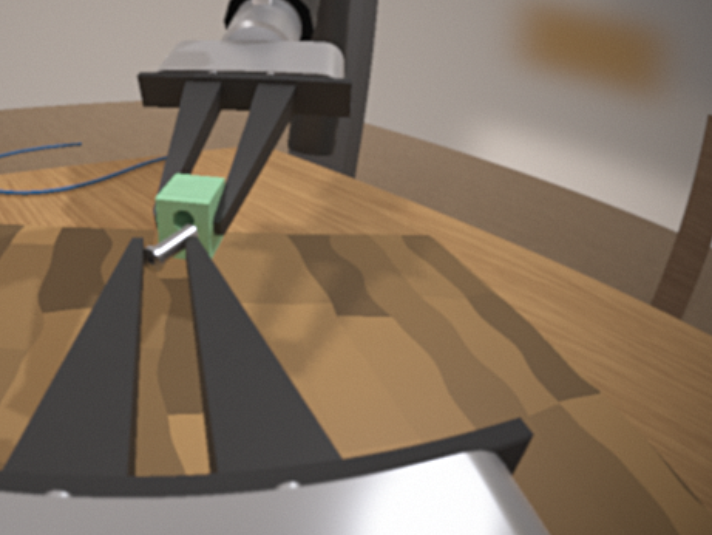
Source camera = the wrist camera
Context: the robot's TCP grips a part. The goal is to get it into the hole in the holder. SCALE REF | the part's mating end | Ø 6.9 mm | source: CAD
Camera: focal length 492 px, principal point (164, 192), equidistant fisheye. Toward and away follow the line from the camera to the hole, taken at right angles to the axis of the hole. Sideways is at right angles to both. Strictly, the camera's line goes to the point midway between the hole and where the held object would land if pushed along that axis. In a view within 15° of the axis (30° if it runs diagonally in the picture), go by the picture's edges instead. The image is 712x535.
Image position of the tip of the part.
(191, 233)

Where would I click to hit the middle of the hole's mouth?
(183, 220)

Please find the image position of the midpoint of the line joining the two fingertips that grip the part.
(164, 246)

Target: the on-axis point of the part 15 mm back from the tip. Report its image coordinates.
(164, 251)

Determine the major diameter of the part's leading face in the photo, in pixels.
19 px

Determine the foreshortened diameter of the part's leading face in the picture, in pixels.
12 px

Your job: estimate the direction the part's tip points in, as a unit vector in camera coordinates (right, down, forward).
[0.66, -0.37, 0.66]

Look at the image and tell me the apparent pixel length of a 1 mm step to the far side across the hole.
2.2

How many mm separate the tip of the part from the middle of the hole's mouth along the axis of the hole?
9 mm

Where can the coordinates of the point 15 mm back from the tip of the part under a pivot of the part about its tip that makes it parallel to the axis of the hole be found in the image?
(178, 253)

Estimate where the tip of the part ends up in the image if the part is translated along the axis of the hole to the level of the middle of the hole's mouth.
(198, 222)

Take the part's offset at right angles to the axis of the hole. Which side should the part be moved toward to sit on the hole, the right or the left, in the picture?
left

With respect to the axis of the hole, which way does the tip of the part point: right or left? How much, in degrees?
right, 17 degrees

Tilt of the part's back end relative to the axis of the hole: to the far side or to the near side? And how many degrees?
far side, 13 degrees

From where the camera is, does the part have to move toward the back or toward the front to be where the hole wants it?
back

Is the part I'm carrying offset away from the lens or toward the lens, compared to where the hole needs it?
It's offset toward the lens.

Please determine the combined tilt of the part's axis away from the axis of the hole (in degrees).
21 degrees
